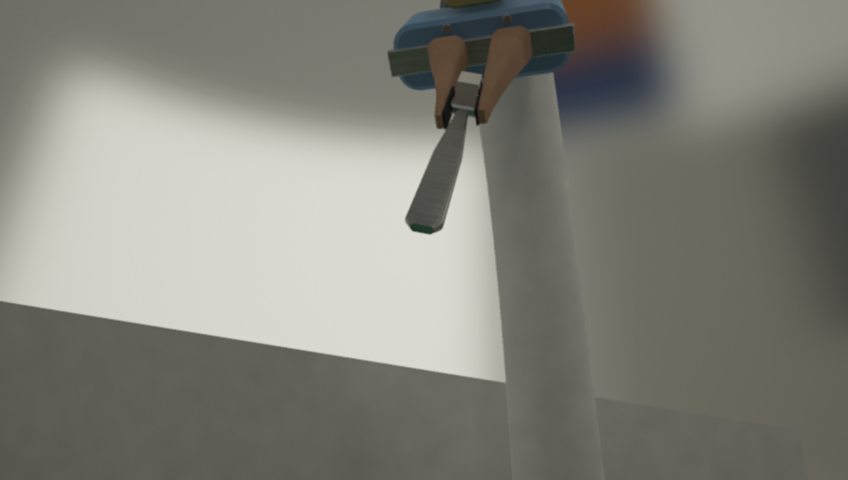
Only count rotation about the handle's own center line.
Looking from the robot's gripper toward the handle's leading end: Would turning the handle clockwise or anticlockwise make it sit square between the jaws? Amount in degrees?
clockwise, 17°
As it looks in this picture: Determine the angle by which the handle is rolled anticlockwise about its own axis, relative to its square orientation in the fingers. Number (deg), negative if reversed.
-17
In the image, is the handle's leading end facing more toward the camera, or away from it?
toward
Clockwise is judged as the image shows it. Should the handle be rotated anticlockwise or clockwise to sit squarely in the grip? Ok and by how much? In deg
anticlockwise, 17°
